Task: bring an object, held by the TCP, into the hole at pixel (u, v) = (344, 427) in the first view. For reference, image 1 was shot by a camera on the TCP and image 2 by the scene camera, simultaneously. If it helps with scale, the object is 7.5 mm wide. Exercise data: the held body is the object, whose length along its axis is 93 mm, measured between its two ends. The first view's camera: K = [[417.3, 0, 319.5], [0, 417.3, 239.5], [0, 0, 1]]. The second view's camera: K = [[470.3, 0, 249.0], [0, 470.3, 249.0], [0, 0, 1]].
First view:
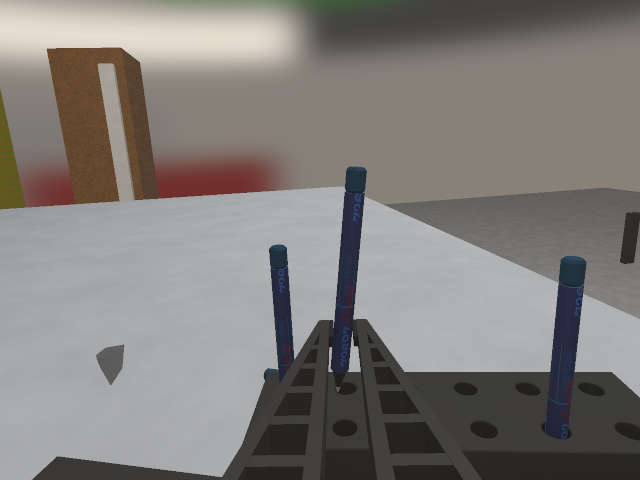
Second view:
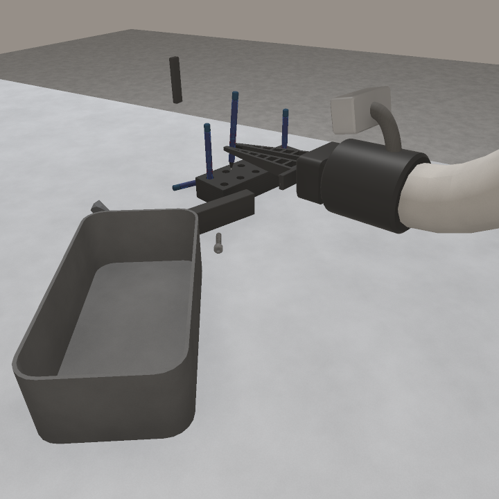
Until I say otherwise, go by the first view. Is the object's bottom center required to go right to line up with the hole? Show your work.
Bottom at (337, 391), hole at (344, 427)
Gap along the axis ≈ 7.0 mm
Pushed straight in, it lands at (338, 405)
Its miss has a component of 5.6 px left
Scale that way ≈ 2.46 px/mm
Offset = 5.6 / 2.46 = 2.3 mm
=> yes
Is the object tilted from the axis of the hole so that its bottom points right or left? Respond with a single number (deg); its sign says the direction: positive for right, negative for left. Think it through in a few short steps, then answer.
Bottom at (337, 391)
50 mm back along its center line: (347, 278)
If it were straight, that would be at (333, 278)
The difference has a component of 14.3 px right
At about 2.57 px/mm, that's 14.3 / 2.57 = 5.6 mm
Its back end leans asin(5.6 / 50) = 6° that way, so its bottom points left
=> -6
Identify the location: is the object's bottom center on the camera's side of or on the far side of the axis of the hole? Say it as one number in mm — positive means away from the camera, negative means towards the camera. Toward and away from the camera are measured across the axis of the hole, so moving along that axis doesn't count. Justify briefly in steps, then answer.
The first view: bottom at (337, 391), hole at (344, 427)
The second view: bottom at (231, 169), hole at (240, 177)
Let g be the gap along the axis, d the offset away from the first view's camera, and s the offset to the right in the first view
s ≈ -2.3 mm
In the first view it looks 13.8 mm out along the axis: 0.79 g + 0.61 d = 13.8
In the second view it looks -11.3 mm across the axis (right is positive): -0.72 d + 0.7 s = -11.3
Solving: g = 7.1 mm, d = 13.5 mm
=> 13.5
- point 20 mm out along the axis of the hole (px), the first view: (343, 381)
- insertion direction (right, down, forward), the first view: [0.05, 0.97, 0.24]
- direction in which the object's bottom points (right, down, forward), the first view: [-0.06, 0.97, 0.24]
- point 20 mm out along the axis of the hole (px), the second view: (240, 162)
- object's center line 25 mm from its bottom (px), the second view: (232, 150)
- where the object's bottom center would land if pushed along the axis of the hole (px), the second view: (231, 175)
